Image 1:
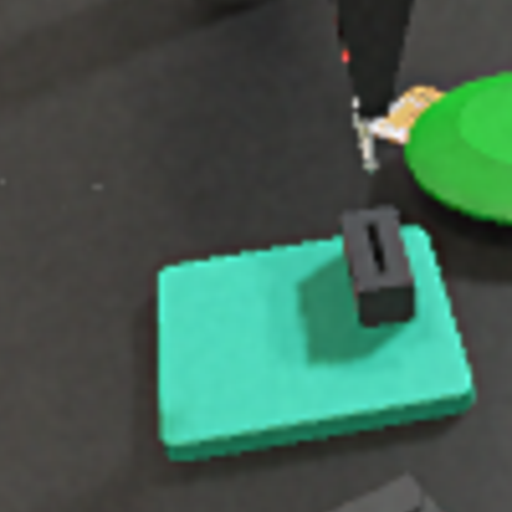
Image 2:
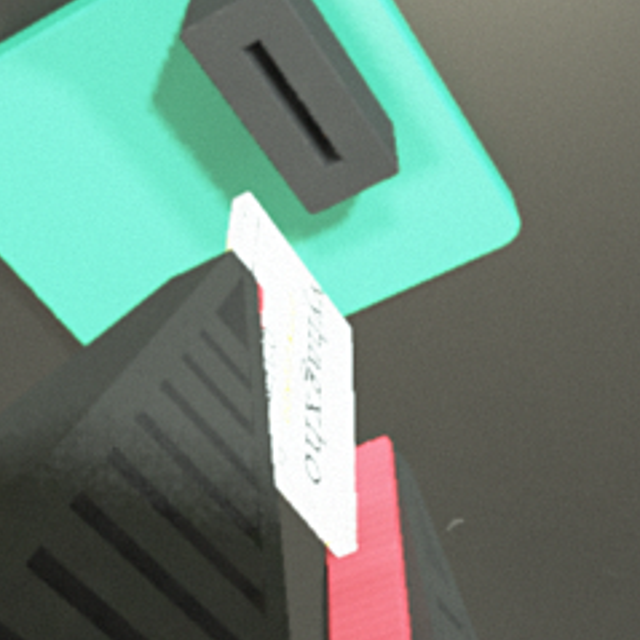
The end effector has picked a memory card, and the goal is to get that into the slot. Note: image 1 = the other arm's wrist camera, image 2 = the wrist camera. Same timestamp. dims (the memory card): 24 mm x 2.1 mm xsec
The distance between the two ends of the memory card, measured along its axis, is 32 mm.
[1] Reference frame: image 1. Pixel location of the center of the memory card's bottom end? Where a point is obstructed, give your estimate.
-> [365, 148]
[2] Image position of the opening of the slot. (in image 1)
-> [376, 246]
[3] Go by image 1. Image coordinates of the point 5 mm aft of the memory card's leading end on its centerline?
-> [364, 132]
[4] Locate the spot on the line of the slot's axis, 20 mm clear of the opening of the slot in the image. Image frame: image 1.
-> [370, 191]
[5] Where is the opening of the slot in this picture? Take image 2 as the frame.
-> [293, 107]
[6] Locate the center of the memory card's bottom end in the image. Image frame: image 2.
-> [293, 265]
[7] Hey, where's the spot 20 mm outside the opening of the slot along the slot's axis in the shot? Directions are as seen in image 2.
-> [291, 182]
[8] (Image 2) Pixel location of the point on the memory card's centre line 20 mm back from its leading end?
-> [288, 386]
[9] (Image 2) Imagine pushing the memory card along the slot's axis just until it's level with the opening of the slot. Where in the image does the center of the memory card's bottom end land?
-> [297, 115]
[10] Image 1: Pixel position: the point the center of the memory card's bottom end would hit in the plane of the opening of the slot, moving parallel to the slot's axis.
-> [375, 250]
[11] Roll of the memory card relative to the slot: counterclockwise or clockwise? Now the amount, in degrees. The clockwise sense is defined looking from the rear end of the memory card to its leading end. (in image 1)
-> 0°
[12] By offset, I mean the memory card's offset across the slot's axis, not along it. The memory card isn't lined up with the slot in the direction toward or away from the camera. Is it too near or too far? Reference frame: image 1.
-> Too near
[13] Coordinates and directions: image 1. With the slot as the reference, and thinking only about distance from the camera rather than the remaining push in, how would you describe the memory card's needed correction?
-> Further from the camera
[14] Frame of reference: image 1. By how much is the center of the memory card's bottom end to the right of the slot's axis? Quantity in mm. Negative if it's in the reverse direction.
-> -0.2
